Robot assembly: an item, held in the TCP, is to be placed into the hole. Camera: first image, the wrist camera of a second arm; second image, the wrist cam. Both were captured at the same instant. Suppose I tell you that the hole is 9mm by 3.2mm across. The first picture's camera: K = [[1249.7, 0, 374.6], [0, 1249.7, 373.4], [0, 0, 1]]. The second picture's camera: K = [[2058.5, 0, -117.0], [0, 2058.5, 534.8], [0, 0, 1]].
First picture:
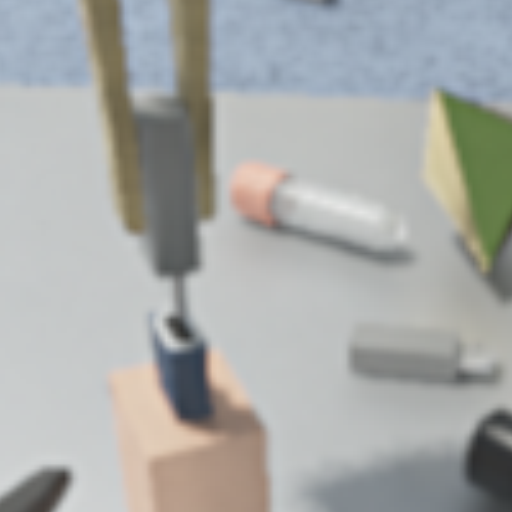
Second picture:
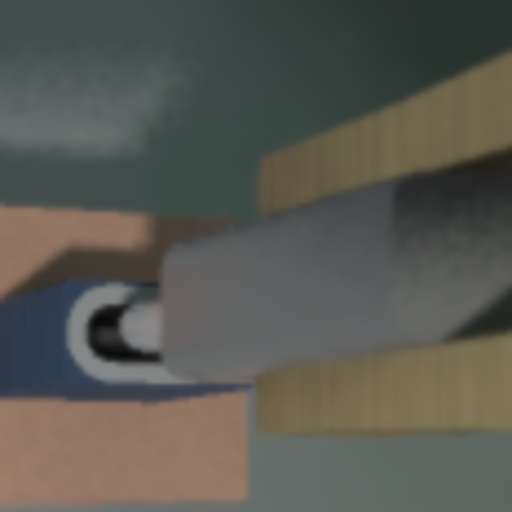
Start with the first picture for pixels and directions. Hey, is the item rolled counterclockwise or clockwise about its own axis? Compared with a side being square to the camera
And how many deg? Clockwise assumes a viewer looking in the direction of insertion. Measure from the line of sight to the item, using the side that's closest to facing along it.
Hard to tell from this view: probably between 19.0° clockwise and 22.0° counterclockwise. A closer look or another angle would help.

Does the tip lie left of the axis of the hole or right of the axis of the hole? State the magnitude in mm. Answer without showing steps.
0 mm

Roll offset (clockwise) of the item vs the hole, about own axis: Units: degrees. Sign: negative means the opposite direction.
0.0

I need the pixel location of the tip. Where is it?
(175, 305)

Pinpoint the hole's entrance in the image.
(177, 328)

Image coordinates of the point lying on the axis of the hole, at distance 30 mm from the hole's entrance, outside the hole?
(157, 129)

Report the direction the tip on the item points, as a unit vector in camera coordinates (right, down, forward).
[0.00, 0.84, 0.55]

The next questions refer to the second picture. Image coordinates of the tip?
(190, 328)

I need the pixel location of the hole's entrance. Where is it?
(160, 335)

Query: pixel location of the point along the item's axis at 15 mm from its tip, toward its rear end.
(330, 298)

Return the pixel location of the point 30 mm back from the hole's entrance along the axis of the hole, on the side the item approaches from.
(465, 269)

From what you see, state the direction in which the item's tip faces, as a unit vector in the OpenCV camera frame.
[-0.29, 0.00, 0.96]

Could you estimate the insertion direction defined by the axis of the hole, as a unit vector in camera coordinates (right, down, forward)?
[-0.29, 0.00, 0.96]

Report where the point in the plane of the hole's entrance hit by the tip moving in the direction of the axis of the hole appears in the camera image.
(160, 335)

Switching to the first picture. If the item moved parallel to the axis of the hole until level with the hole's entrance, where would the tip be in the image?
(177, 328)
